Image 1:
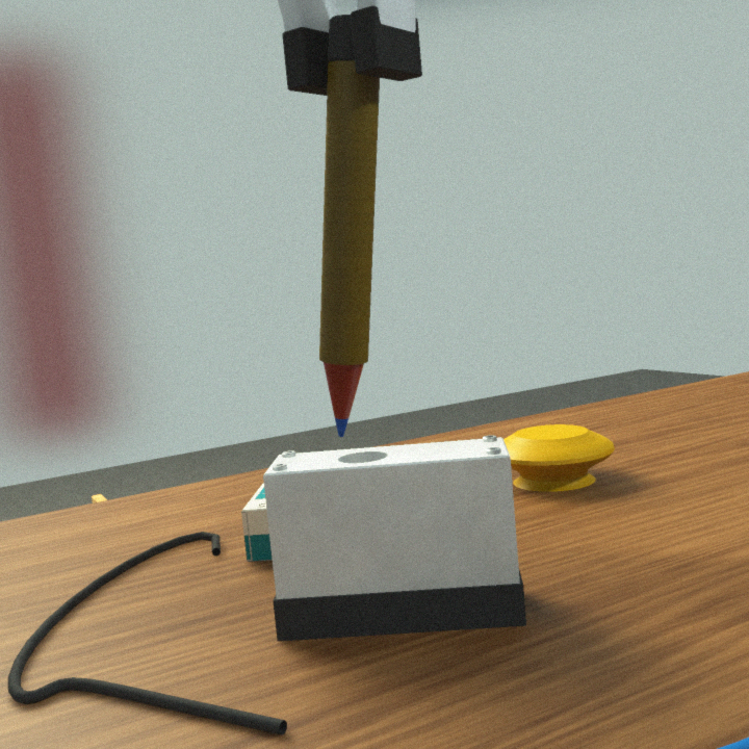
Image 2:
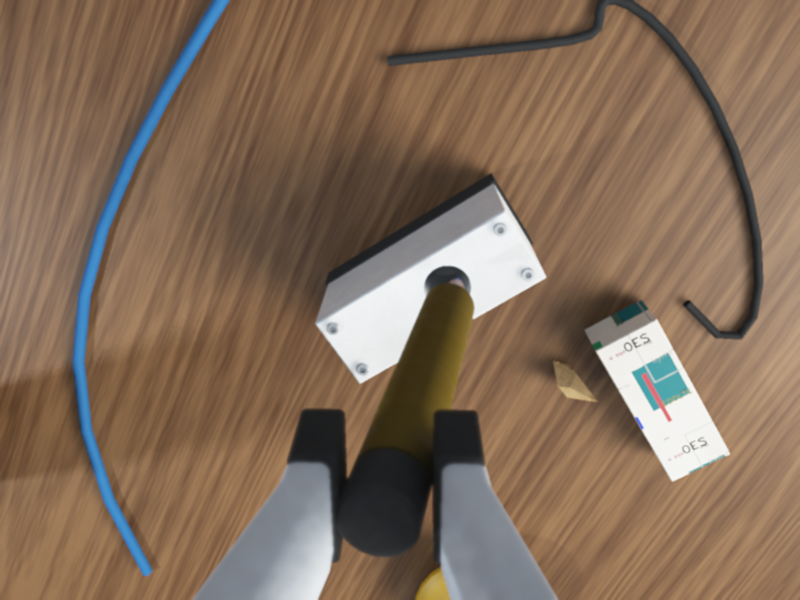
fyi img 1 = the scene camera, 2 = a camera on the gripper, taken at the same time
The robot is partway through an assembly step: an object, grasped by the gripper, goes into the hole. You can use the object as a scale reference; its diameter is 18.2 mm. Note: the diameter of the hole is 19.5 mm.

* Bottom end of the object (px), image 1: [341, 436]
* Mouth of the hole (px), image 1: [362, 457]
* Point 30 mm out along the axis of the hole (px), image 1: [355, 379]
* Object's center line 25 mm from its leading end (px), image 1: [343, 371]
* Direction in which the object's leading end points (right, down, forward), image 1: [-0.04, 0.98, 0.21]
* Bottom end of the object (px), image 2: [458, 279]
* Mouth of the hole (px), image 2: [447, 288]
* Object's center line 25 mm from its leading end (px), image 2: [450, 302]
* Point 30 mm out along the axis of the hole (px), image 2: [450, 316]
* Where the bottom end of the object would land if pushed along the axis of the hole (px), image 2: [457, 271]
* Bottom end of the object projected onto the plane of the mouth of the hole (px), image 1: [343, 460]
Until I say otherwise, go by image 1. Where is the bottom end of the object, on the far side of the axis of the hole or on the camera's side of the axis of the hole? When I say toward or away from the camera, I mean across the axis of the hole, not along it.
Camera's side
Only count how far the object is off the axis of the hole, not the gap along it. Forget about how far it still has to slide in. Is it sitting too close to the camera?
Yes
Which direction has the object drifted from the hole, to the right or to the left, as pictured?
It has drifted to the left.
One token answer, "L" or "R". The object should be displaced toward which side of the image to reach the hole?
R
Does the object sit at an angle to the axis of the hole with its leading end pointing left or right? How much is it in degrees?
Left, 7 degrees
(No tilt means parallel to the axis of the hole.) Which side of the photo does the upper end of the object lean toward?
The right.
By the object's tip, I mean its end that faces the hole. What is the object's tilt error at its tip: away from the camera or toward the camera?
The tip is off by 6° away from the camera.
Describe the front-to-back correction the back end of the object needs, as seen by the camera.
Leaning away from the camera
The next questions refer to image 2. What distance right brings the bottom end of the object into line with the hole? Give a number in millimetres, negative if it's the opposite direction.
-5
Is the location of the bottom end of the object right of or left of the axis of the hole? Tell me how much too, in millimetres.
Right, 5 mm
